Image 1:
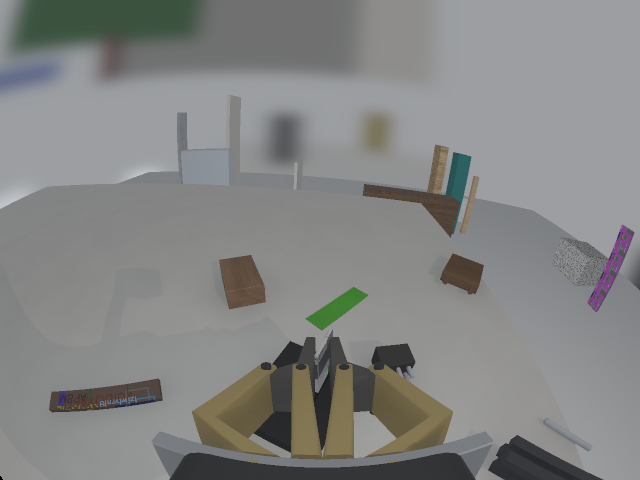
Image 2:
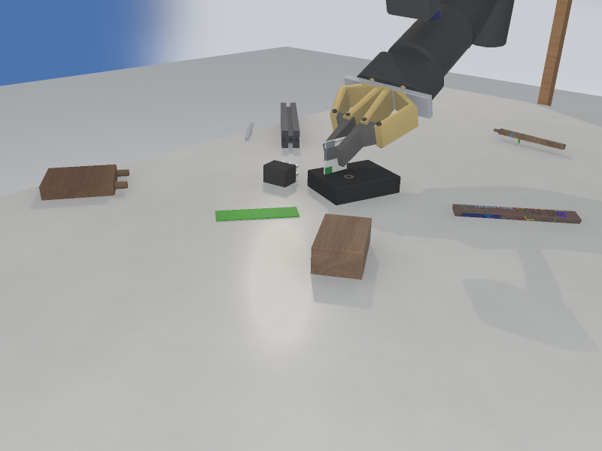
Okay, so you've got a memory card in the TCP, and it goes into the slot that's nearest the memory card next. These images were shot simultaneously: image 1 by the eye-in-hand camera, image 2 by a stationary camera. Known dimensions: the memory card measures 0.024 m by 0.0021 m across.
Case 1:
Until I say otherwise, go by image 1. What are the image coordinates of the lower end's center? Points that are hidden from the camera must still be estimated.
(323, 378)
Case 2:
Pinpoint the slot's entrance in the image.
(321, 385)
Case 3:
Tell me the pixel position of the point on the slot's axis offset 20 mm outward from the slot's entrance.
(323, 368)
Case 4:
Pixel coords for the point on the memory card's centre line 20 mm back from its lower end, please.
(323, 357)
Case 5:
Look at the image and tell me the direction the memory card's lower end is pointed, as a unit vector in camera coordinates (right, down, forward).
[0.00, 0.94, 0.33]
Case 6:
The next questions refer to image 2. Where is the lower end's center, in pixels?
(335, 171)
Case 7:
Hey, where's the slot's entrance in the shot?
(339, 171)
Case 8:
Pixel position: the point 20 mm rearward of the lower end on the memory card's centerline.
(336, 151)
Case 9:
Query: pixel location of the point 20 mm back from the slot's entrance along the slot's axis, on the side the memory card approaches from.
(340, 150)
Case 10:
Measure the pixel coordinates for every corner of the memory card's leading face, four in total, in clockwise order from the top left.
(323, 173), (345, 167), (346, 168), (324, 174)
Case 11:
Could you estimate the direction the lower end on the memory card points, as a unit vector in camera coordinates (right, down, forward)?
[-0.01, 0.84, 0.54]
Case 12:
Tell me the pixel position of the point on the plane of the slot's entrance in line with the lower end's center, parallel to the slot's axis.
(335, 172)
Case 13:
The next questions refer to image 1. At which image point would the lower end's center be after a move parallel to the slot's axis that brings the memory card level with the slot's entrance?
(323, 379)
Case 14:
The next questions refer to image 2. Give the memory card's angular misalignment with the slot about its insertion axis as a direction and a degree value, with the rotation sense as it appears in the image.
anticlockwise 3 deg
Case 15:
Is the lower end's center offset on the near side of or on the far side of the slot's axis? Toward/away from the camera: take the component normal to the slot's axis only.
near side
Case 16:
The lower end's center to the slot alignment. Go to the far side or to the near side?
far side
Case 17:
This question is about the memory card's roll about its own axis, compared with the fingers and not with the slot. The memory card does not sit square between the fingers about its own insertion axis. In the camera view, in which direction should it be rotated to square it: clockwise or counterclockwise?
Counterclockwise
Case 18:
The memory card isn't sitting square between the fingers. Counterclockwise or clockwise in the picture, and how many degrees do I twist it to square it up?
Counterclockwise, 21°
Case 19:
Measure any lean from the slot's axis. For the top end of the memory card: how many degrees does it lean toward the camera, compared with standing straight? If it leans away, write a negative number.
+7°
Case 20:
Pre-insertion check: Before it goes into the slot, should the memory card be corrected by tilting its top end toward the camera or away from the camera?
Its top end should be tilted 7° away from the camera.
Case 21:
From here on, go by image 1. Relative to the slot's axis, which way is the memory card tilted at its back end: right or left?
left
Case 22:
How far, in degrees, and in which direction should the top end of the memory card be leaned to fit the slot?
5° to the right
